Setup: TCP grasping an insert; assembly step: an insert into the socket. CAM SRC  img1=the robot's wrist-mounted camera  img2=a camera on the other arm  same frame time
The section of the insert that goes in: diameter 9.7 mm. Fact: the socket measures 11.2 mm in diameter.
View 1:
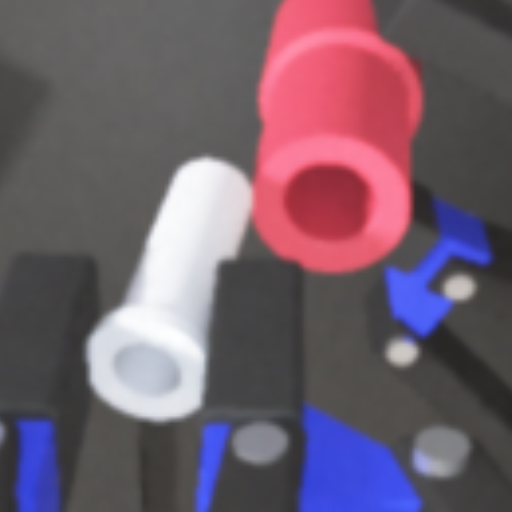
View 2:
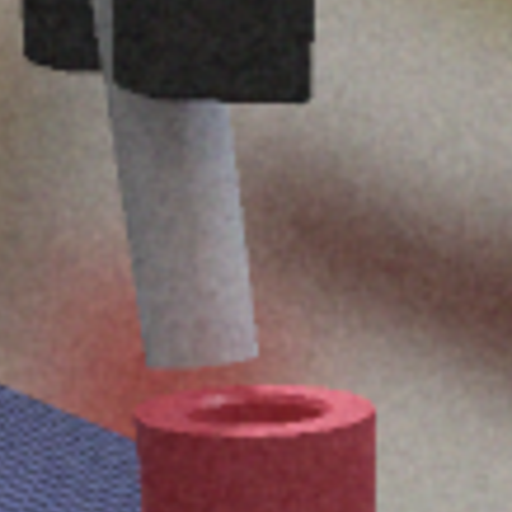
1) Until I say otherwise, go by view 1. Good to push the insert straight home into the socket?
Not yet. Tilt the insert's tail end 4° to the right and 3° toward the viewer, pivoting on its tip. Move the insert 14.0 mm to the right. Then push it straight in.
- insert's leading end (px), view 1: [213, 194]
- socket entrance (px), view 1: [329, 205]
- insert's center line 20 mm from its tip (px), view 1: [175, 296]
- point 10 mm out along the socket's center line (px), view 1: [324, 251]
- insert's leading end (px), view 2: [202, 359]
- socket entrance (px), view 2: [255, 408]
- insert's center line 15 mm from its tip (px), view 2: [177, 174]
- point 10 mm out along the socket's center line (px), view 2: [249, 277]
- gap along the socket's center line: 1.5 mm
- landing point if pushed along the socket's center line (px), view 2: [203, 377]
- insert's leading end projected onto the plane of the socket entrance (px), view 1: [214, 188]

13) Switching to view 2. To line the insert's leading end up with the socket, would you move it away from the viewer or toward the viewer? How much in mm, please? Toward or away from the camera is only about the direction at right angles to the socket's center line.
toward, 13.4 mm

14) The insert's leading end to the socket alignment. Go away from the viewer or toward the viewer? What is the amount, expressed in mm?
toward, 13.4 mm
